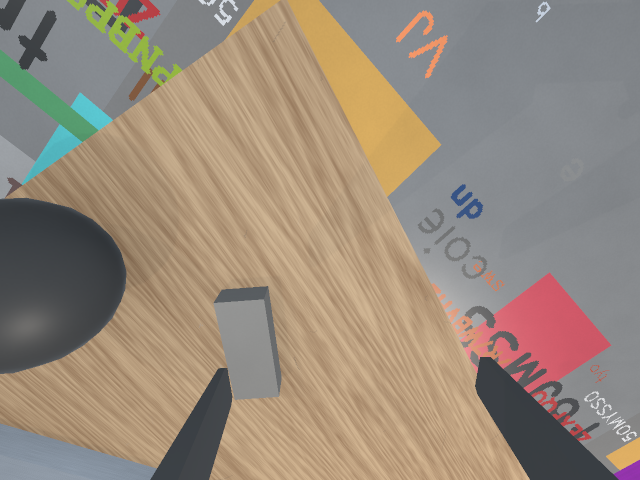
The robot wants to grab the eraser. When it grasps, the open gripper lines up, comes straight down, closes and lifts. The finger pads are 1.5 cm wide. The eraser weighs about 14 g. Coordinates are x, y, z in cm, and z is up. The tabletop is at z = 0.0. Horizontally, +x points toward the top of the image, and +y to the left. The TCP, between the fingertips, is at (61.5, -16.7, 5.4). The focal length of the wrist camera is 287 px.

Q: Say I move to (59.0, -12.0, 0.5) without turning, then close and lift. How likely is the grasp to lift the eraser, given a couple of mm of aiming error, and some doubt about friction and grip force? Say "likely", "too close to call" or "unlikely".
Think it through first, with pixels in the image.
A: Open fingertips: (169, 347) and (329, 340)
Their height above the table: 0.5 cm
Way in: clear.
The fingers overlap it by 0.8 cm from their tips.
Width at the pads: 2.3 cm
Once gripped, the pads press on it head-on.
Weight: about 14 g
Center of mass: (251, 344), 0.1 cm horizontally from the middle of where it's gripped
The pads can hold that.
Answer: likely

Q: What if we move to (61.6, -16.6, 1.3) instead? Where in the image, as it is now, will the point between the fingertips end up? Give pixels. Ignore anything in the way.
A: (340, 307)

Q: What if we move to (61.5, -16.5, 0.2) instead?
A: (337, 297)

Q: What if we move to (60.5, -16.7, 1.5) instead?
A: (342, 329)
